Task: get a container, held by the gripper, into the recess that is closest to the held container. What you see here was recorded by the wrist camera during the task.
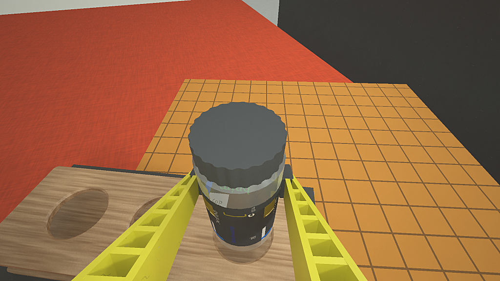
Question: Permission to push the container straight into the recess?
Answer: Yes. It's lined up and straight, so guide it straight in.
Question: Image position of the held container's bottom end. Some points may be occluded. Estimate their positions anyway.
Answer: (243, 219)
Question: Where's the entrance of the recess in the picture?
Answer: (243, 230)
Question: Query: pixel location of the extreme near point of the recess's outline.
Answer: (245, 262)
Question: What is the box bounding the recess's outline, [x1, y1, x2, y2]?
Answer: [214, 204, 271, 262]
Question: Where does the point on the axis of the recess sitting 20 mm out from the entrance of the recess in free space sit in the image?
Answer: (242, 218)
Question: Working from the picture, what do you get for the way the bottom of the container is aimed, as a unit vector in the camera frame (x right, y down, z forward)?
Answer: [0.00, 0.70, 0.71]
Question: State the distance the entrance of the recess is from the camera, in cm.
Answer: 17.3 cm
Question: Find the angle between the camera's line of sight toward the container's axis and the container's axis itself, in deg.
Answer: 24°
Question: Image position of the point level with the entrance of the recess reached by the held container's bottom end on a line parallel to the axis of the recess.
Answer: (243, 230)
